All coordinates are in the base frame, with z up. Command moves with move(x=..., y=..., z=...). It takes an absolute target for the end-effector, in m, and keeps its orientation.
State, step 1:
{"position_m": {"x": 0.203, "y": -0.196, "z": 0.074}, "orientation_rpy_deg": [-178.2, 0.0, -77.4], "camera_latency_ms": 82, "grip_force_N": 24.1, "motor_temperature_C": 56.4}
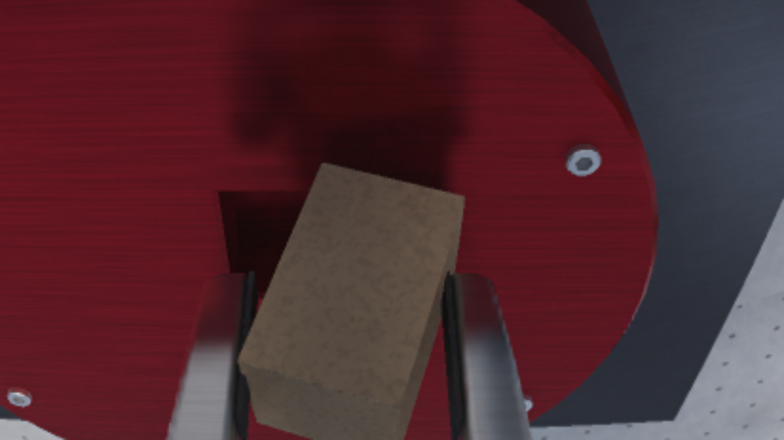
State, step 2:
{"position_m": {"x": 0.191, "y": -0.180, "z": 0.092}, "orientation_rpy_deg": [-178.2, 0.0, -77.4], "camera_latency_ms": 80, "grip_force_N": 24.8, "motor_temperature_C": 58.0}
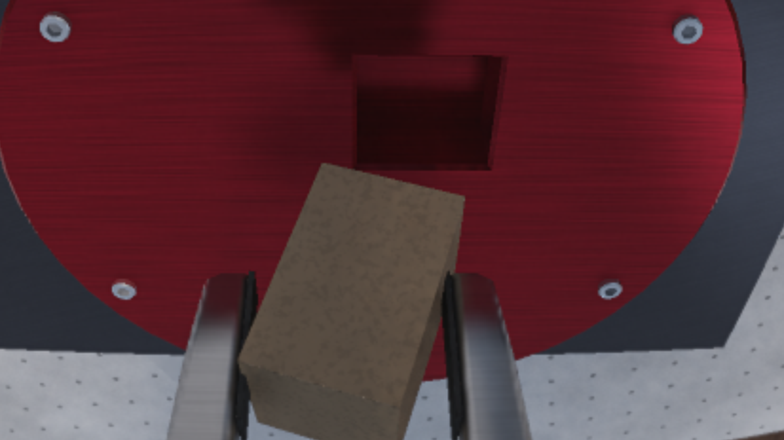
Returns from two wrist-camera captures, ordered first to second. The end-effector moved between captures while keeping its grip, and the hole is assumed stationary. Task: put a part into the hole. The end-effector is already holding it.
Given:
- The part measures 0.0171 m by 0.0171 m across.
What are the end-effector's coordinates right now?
{"x": 0.191, "y": -0.180, "z": 0.092}

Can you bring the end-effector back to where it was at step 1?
move(x=0.203, y=-0.196, z=0.074)

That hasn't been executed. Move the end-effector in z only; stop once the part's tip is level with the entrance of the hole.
move(x=0.191, y=-0.180, z=0.069)
